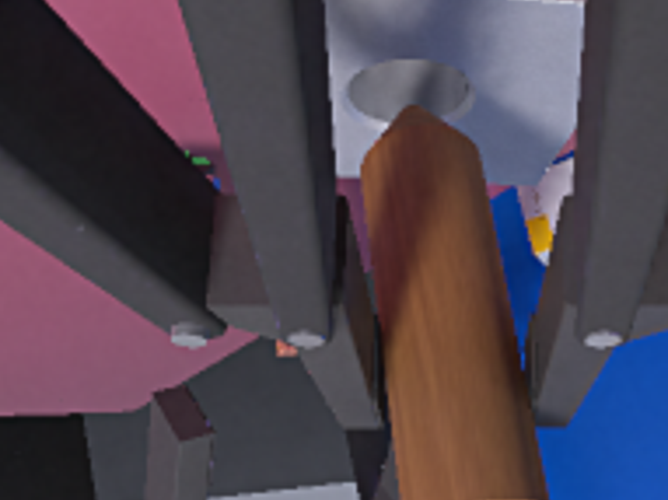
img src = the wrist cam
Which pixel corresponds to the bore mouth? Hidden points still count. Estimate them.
[408, 98]
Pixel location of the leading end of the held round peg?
[412, 114]
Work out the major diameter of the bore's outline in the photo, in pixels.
120 px
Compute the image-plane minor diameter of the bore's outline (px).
66 px
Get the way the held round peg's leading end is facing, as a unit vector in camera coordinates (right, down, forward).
[-0.14, -0.88, 0.45]
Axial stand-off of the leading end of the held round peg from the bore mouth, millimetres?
4.7 mm
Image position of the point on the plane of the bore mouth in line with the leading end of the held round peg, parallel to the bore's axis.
[411, 94]
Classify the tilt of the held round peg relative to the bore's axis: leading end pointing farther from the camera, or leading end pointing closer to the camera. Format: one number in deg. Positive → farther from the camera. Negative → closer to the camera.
13
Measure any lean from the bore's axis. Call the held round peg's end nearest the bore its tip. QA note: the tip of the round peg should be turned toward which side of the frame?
Right
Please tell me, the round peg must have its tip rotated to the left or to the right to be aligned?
To the right.
